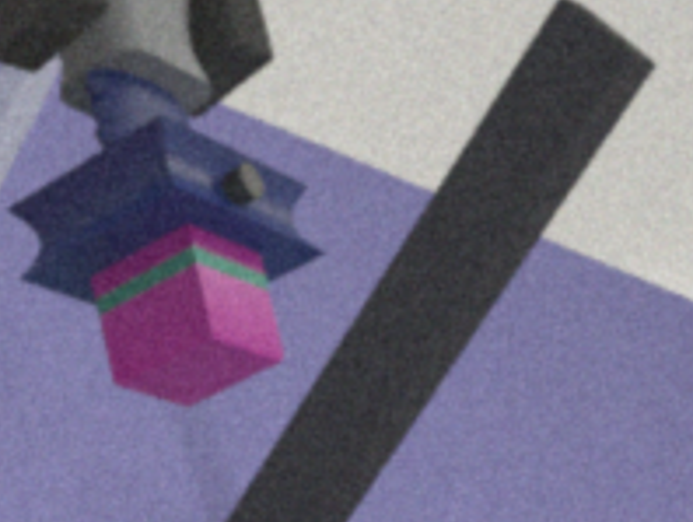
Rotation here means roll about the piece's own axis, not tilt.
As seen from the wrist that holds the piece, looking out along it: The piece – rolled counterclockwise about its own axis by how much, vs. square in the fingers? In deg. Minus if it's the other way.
+10
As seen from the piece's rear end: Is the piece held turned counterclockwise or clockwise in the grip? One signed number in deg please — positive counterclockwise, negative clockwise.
+10
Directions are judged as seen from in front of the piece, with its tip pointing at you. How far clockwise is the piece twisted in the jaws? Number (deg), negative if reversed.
+10
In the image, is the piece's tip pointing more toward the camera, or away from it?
toward
